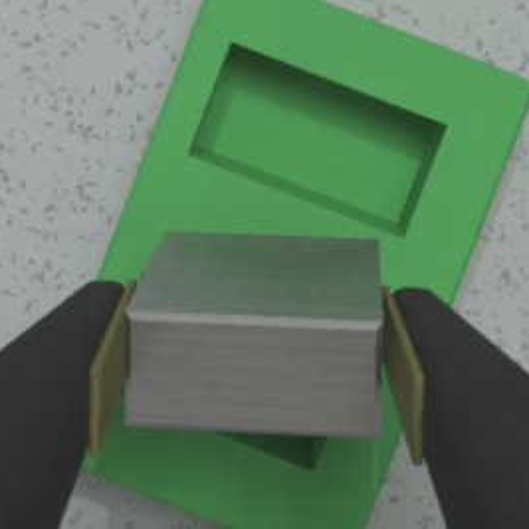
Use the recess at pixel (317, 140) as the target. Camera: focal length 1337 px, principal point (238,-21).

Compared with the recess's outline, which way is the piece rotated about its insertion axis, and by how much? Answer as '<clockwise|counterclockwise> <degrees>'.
counterclockwise 20
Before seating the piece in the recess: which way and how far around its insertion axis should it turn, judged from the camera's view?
clockwise 20°
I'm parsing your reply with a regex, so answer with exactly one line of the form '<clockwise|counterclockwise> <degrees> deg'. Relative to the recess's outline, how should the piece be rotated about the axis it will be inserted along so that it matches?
clockwise 20 deg
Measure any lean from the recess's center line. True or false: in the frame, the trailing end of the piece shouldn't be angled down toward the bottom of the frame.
True
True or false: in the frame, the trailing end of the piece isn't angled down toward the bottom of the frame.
False
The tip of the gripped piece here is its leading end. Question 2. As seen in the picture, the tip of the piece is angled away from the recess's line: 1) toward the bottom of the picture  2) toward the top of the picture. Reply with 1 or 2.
2
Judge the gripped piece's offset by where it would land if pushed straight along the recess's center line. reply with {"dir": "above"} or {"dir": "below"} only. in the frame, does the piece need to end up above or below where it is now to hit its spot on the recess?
{"dir": "above"}
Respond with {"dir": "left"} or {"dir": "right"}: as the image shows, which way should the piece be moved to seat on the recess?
{"dir": "right"}
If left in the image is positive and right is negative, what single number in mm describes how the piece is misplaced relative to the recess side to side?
+7.3 mm
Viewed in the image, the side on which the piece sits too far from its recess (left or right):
Left
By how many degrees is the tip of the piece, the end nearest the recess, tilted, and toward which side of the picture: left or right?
3° to the right
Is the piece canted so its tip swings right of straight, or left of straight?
Right
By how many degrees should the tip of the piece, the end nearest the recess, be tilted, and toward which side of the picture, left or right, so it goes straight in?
3° to the left
